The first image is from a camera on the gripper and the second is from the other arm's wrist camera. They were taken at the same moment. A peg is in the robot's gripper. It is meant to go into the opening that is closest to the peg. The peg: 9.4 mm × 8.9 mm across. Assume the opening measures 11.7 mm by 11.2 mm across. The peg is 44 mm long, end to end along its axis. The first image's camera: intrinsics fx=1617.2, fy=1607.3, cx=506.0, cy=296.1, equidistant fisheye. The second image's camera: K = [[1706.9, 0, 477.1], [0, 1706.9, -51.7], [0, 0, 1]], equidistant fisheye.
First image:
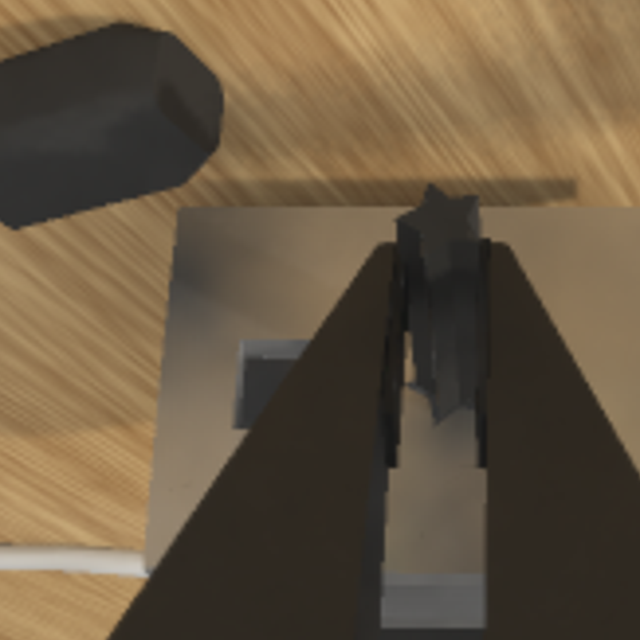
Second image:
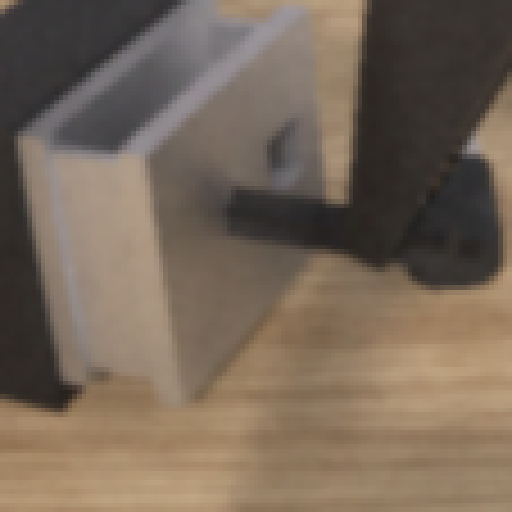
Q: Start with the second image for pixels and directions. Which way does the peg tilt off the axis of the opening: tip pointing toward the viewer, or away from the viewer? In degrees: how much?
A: 0.0°
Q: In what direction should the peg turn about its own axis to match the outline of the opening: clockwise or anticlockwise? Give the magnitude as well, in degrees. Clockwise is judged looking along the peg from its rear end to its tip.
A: 0.0°
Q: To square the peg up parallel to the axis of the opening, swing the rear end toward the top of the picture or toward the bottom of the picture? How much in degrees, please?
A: 0.0°
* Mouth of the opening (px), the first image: (450, 385)
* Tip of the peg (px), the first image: (453, 384)
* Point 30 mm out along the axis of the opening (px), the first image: (442, 278)
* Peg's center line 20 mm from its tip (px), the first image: (448, 316)
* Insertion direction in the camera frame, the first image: [0.00, 0.46, 0.89]
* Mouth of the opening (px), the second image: (234, 210)
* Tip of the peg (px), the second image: (234, 211)
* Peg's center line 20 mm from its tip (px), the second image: (331, 227)
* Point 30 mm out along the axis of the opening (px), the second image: (381, 234)
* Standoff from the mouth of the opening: 0.2 mm
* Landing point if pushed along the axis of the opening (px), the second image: (233, 211)
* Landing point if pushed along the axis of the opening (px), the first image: (453, 385)
